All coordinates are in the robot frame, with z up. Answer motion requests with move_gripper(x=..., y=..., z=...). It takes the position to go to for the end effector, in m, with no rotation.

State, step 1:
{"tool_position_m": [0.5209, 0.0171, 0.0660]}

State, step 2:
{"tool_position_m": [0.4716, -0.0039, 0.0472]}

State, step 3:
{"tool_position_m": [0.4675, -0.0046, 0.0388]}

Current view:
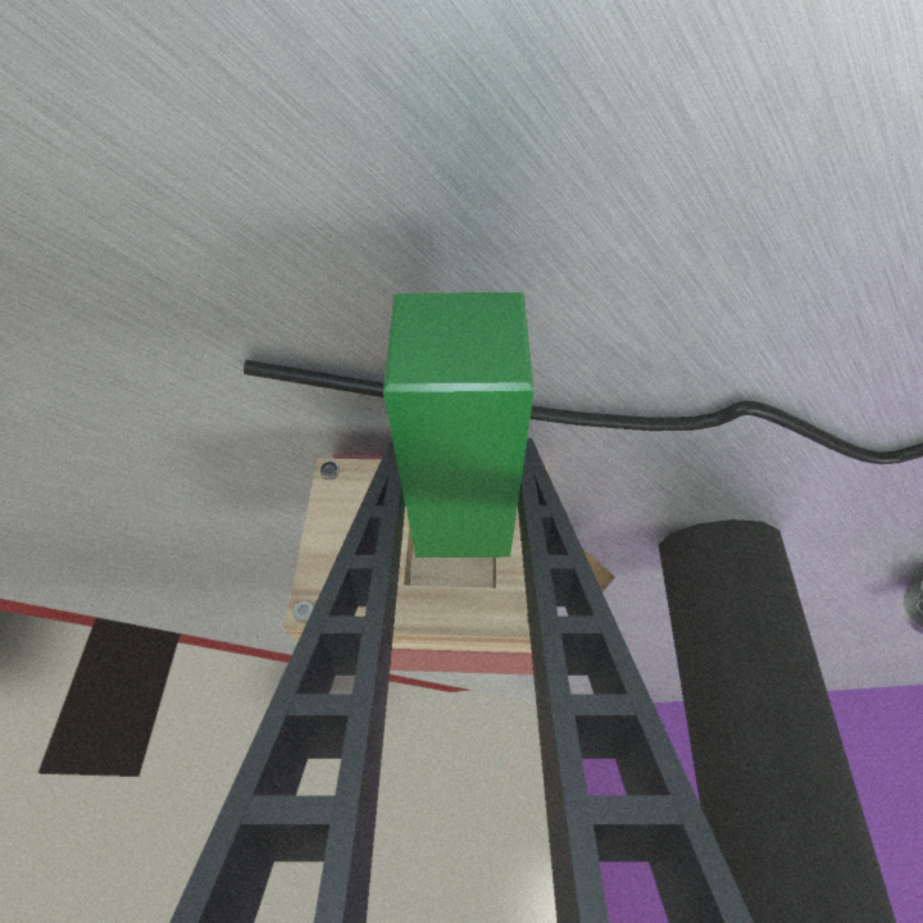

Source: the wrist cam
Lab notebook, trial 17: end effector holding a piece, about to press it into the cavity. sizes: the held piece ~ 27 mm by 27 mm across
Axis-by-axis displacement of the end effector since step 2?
[-0.0041, -0.0007, -0.0084]

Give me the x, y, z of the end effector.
[0.4675, -0.0046, 0.0388]

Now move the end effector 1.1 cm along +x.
move_gripper(x=0.4785, y=-0.0046, z=0.0388)
